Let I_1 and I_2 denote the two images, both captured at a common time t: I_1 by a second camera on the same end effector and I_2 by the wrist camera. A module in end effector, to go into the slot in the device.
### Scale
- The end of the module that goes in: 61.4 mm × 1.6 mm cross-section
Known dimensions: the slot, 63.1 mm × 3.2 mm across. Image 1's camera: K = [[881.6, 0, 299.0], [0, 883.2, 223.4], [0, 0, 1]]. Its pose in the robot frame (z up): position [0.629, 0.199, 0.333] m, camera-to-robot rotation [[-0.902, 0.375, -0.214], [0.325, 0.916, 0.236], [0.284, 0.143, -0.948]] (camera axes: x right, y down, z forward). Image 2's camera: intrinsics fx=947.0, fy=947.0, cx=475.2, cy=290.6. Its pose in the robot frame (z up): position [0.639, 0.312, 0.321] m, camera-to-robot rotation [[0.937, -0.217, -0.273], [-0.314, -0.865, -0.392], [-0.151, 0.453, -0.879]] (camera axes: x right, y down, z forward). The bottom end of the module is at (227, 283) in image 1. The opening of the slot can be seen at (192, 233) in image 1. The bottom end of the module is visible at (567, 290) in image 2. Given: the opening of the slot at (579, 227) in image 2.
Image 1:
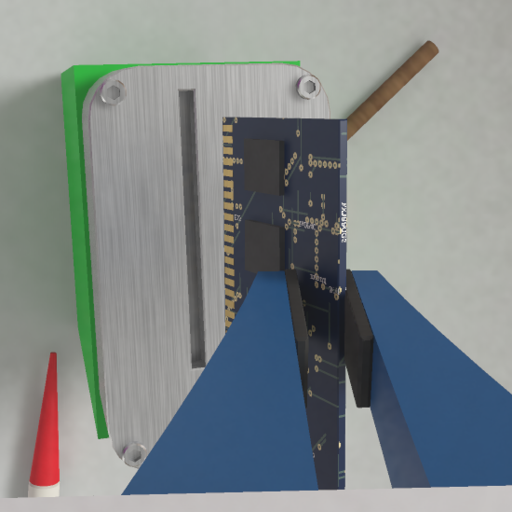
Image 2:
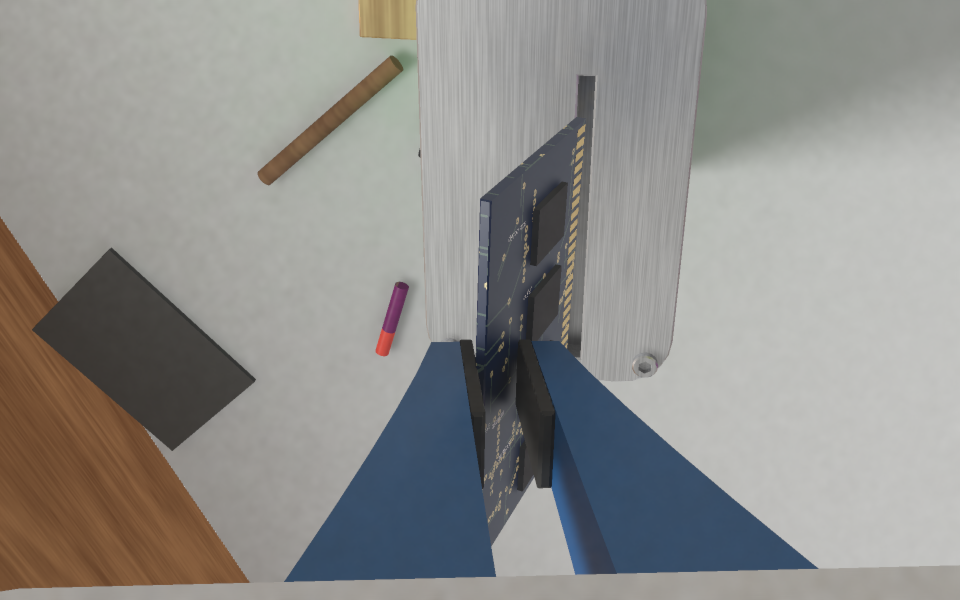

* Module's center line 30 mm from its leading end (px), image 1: (316, 315)
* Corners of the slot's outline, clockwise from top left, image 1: (178, 90), (193, 90), (206, 367), (192, 369)
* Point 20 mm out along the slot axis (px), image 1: (209, 248)
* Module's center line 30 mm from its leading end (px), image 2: (499, 377)
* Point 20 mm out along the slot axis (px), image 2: (573, 269)
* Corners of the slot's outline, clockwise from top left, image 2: (578, 76), (595, 76), (580, 358), (565, 357)
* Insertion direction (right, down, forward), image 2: [0.15, -0.45, 0.88]
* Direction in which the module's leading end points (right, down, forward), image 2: [0.41, -0.43, 0.81]
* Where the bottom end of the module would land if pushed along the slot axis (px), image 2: (579, 210)
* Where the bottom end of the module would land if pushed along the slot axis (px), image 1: (194, 250)

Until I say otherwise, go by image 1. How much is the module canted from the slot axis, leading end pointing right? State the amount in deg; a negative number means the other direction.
-16

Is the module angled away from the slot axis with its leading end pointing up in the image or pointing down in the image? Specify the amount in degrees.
Down, 1°

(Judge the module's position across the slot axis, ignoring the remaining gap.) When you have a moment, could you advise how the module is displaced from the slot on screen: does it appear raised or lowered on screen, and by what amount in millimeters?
Lowered, 3.9 mm

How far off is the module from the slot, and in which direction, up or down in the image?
3.9 mm down

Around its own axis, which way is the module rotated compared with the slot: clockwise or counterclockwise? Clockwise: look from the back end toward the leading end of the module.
Clockwise

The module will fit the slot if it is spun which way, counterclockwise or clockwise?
counterclockwise

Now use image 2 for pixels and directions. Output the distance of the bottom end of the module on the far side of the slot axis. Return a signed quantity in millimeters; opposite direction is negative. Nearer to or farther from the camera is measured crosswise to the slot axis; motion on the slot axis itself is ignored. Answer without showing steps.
-3.9
